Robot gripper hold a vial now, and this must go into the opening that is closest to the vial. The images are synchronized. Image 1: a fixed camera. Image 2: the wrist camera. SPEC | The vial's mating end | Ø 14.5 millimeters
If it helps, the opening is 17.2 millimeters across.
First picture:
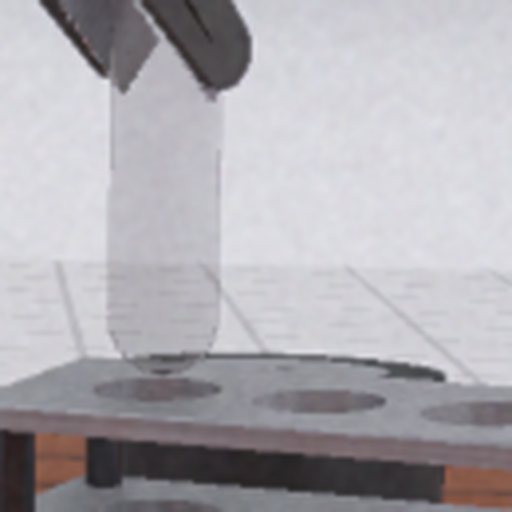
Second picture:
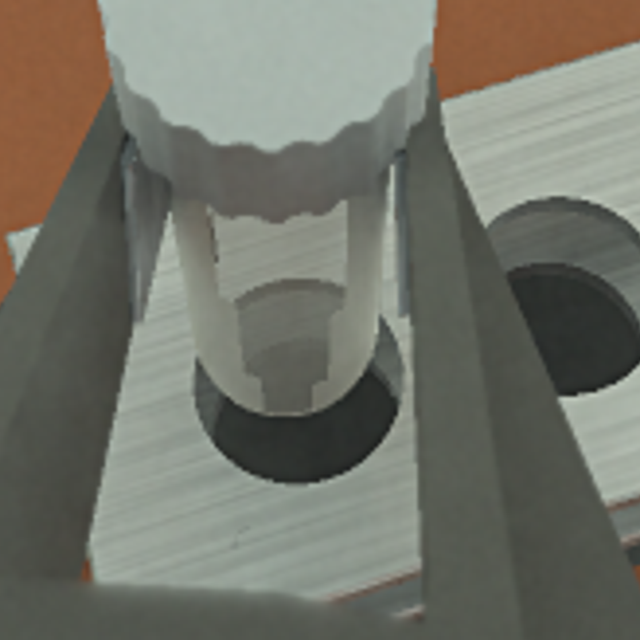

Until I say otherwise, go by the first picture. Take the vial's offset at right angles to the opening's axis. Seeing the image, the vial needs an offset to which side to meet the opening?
The left
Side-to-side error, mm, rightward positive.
0.7 mm
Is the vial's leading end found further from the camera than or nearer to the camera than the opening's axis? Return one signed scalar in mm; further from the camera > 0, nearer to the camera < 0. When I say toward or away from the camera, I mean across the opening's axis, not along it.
+2.1
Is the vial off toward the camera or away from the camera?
away from the camera
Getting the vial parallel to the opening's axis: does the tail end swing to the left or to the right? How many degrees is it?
left, 0.8°
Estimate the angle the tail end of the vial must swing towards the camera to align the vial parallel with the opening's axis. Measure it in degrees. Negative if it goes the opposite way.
-2.5
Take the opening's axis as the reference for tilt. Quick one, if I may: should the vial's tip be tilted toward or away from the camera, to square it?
Toward
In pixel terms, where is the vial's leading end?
[162, 372]
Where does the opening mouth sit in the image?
[157, 389]
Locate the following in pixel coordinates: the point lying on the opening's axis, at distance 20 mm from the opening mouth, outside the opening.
[157, 234]
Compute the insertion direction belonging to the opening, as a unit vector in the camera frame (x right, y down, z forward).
[0.00, 1.00, 0.00]
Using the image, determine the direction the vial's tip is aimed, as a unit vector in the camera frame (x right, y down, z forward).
[-0.02, 1.00, 0.04]
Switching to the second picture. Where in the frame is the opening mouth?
[298, 378]
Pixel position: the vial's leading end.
[286, 348]
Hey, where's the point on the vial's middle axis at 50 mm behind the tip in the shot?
[274, 105]
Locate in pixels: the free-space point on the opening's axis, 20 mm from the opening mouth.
[285, 296]
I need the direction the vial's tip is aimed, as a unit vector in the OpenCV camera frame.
[-0.02, 0.45, 0.89]
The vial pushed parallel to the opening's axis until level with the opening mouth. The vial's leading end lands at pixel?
[288, 354]
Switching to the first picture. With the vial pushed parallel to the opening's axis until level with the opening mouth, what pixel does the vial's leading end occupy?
[162, 386]
